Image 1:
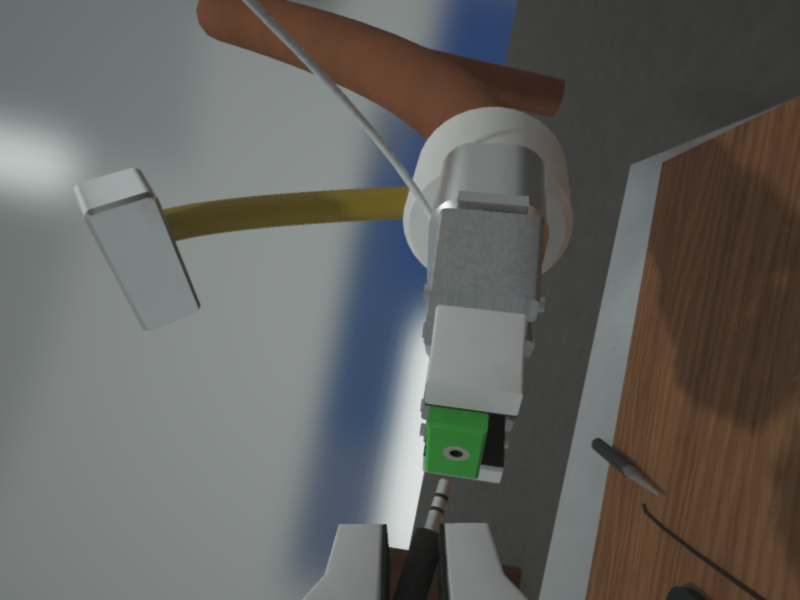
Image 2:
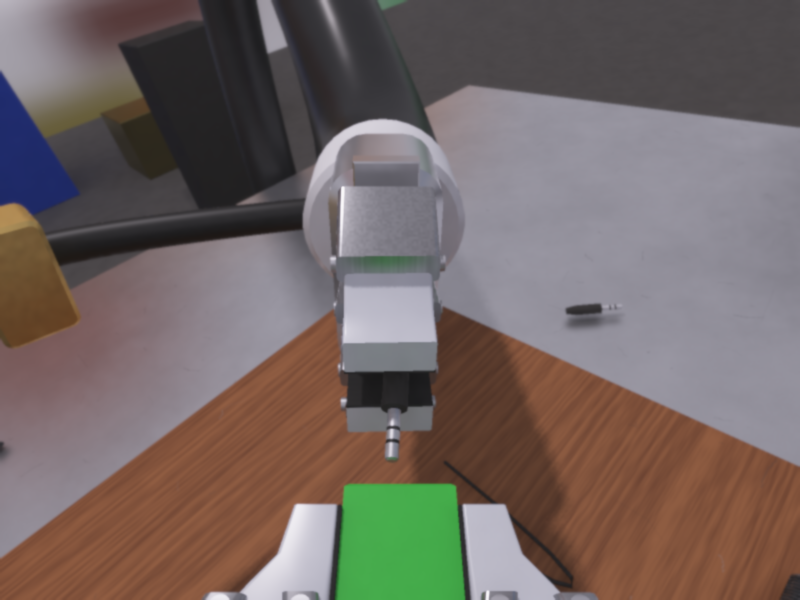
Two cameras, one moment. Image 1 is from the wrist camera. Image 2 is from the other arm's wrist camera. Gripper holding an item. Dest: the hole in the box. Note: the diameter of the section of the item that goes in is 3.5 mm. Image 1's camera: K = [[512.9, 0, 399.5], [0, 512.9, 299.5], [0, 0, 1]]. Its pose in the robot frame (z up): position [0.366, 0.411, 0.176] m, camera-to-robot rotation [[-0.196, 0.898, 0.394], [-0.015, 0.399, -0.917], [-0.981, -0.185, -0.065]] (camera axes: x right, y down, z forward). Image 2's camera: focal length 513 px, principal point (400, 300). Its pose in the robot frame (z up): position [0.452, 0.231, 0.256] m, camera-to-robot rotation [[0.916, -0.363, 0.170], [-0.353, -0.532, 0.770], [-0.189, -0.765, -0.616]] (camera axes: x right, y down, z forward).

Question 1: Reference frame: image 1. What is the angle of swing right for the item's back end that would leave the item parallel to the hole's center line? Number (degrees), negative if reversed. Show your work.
Leading end at (446, 481)
20 mm back along its center line: (421, 560)
If it were straight, that would be at (437, 563)
The difference has a component of 15.8 px left
At about 4.4 px/mm, that's 15.8 / 4.4 = 3.6 mm
Its back end leans asin(3.6 / 20) = 10° that way, so its leading end points right
Answer: 10
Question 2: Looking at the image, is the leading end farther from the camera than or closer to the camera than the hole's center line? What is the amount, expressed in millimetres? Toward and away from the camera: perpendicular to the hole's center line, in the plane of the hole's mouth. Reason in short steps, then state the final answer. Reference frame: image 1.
Image 1: leading end at (446, 481), hole at (456, 453)
Image 2: leading end at (391, 461), hole at (397, 498)
Let g be the gap along the axis, d the offset away from image 1's camera, and s the offset to the right in image 1
s ≈ -1.7 mm
In image 1 it looks 7.0 mm out along the axis: 0.87 g + 0.49 d = 7.0
In image 2 it looks -1.4 mm across the axis (right is positive): 1.0 d = -1.4
Solving: g = 8.8 mm, d = -1.4 mm
Answer: 1.4 mm closer
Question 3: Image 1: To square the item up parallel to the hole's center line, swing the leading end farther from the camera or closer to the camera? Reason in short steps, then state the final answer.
Leading end at (446, 481)
20 mm back along its center line: (421, 560)
If it were straight, that would be at (437, 563)
The difference has a component of 1.3 px farther from the camera
At about 1.58 px/mm, that's 1.3 / 1.58 = 0.8 mm
Its back end leans asin(0.8 / 20) = 2° that way, so its leading end points closer to the camera
Answer: Farther
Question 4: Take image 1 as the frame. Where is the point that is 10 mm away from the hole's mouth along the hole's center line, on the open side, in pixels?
(452, 488)
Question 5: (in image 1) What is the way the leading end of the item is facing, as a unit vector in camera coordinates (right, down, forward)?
[0.34, -0.69, 0.64]
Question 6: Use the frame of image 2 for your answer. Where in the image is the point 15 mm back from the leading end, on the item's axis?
(394, 405)
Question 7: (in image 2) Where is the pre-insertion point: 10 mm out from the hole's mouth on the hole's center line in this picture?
(397, 460)
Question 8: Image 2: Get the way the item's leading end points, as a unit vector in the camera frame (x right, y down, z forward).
[-0.04, 0.81, -0.59]
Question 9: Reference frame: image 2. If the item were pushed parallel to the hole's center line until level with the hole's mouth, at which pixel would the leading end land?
(391, 495)
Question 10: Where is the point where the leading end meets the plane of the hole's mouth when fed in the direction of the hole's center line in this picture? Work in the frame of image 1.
(450, 449)
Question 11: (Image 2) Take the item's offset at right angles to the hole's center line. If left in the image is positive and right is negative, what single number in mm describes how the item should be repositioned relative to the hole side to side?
-1.4 mm
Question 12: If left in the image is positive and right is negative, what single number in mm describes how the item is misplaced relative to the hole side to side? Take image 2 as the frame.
+1.4 mm
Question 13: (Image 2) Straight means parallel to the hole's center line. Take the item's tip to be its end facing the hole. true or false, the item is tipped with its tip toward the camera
false
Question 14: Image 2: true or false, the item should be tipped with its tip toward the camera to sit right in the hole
true
